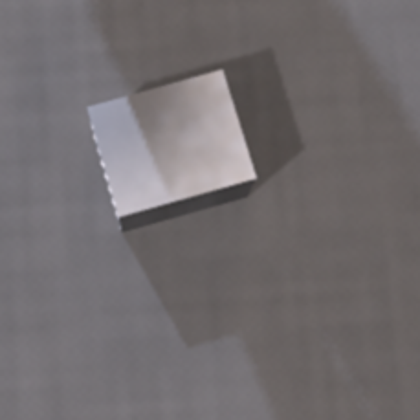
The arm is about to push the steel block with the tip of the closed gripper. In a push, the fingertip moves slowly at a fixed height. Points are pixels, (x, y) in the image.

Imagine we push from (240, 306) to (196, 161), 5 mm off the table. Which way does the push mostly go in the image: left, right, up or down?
up

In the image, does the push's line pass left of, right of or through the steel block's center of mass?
Right of it

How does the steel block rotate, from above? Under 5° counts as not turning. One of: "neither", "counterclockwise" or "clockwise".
counterclockwise
